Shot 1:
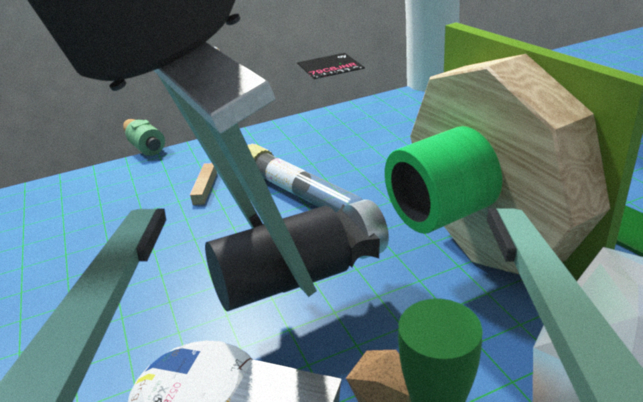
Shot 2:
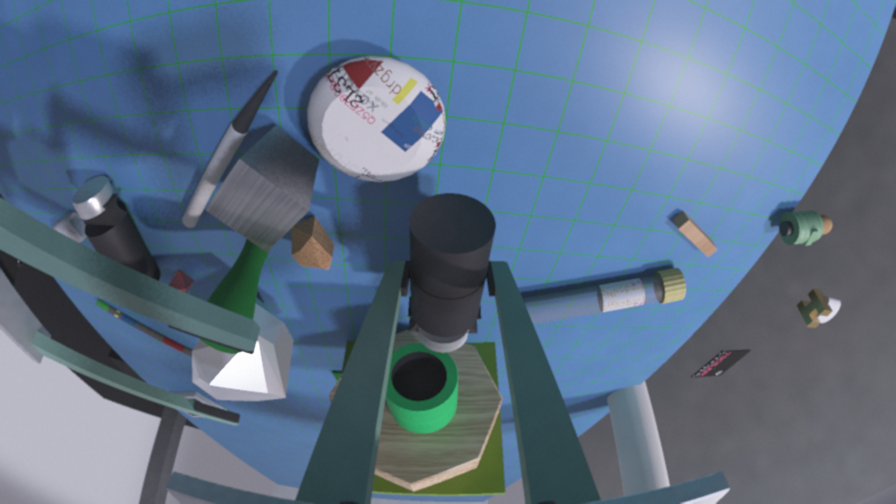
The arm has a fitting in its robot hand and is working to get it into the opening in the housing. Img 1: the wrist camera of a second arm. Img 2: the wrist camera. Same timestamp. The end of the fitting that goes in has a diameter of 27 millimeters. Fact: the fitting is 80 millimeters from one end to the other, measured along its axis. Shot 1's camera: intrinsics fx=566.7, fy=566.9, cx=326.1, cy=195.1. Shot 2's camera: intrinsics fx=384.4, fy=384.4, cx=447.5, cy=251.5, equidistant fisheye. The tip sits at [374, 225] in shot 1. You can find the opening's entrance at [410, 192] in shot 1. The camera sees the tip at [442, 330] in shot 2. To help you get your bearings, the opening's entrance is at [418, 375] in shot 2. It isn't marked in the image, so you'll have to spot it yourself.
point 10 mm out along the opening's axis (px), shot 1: [392, 199]
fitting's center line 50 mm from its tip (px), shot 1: [279, 256]
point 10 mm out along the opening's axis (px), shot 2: [417, 367]
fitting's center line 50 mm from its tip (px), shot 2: [448, 271]
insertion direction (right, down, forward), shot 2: [0.00, 0.70, 0.71]
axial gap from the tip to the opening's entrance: 12.0 mm
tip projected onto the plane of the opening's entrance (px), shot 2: [442, 342]
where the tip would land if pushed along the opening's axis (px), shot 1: [394, 217]

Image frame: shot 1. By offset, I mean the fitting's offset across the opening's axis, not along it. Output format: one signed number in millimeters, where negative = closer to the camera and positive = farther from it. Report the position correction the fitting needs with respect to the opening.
-22.7

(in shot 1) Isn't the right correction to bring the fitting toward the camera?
Yes
